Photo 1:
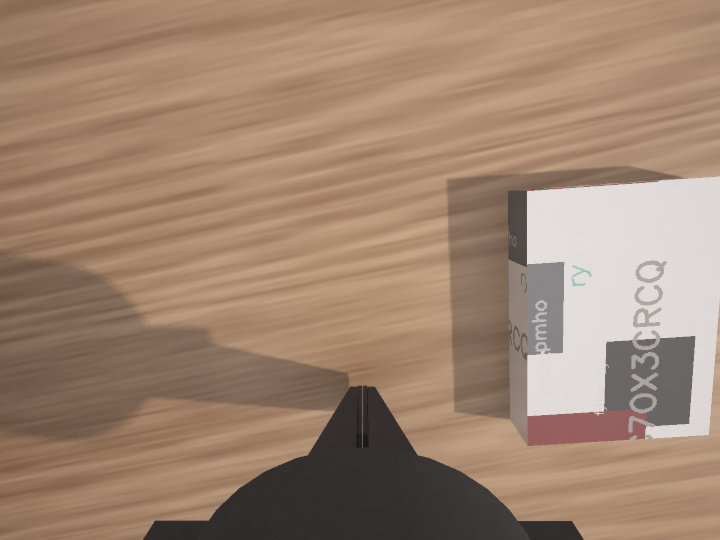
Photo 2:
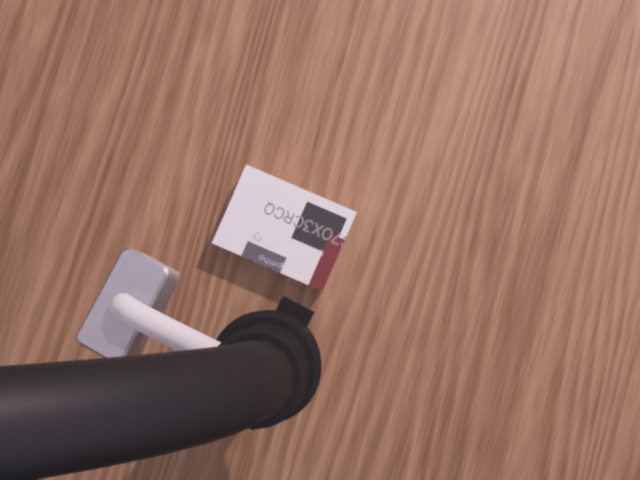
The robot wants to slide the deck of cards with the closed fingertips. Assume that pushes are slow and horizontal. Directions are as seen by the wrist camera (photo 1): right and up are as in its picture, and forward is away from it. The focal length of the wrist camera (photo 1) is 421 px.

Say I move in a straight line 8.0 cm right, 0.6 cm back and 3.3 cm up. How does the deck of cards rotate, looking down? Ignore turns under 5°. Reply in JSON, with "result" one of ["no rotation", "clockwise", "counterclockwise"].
{"result": "no rotation"}
